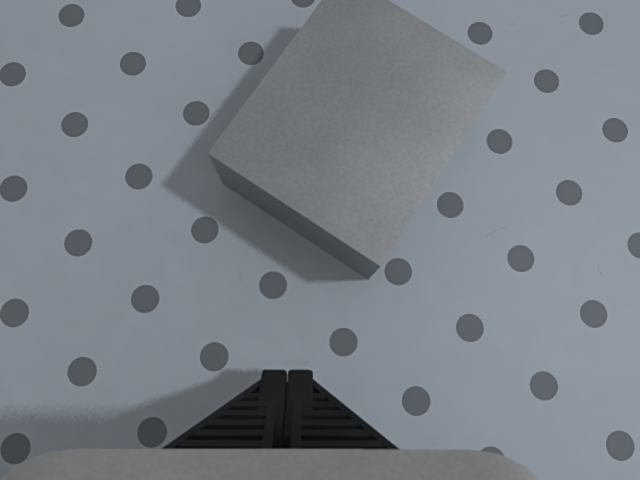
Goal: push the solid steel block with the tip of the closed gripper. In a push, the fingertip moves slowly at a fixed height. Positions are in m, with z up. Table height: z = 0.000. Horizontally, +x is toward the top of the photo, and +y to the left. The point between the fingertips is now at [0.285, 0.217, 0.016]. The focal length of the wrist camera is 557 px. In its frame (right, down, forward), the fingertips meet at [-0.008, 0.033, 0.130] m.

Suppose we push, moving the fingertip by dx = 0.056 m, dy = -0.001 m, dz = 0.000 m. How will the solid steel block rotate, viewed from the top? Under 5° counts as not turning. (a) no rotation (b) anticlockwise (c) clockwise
c

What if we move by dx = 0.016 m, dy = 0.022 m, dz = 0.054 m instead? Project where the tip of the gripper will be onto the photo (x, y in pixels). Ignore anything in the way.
[121, 289]

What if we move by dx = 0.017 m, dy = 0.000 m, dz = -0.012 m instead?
[289, 313]
